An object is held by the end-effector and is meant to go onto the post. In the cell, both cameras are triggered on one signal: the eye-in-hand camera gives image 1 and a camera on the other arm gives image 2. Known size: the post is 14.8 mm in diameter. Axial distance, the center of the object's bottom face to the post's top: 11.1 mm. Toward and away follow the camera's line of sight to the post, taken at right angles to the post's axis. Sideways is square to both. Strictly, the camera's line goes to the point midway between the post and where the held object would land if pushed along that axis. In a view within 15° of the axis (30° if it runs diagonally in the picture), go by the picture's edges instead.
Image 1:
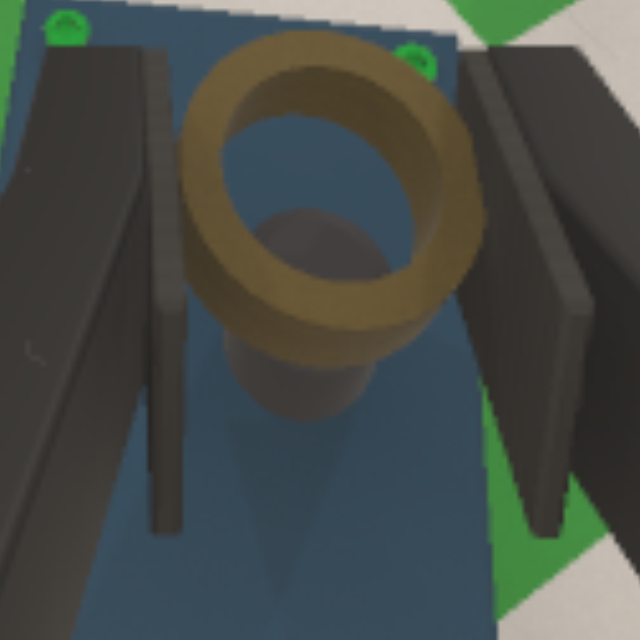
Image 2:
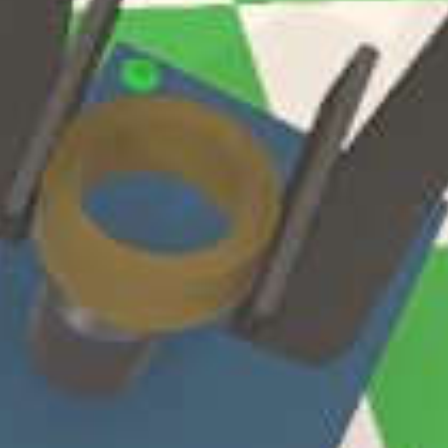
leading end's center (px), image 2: (149, 236)
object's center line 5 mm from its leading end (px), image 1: (321, 189)
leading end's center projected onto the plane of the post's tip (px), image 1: (295, 265)
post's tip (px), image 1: (316, 279)
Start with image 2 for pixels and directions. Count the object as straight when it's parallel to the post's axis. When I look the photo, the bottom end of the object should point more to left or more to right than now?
left
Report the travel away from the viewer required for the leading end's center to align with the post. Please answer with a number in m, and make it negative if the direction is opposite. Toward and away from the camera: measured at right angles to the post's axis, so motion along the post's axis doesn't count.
0.0012
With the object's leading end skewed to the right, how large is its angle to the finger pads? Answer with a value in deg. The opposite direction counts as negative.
6
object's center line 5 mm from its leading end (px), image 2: (156, 208)
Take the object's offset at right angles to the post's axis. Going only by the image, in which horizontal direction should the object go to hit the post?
Leftward
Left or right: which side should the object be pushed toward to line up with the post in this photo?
left
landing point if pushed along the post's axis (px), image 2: (125, 292)
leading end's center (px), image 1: (308, 214)
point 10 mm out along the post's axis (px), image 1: (329, 234)
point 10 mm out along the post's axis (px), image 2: (135, 228)
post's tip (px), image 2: (114, 277)
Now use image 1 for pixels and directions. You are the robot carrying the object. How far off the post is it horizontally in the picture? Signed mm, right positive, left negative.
-2.1 mm
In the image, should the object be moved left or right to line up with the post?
Right
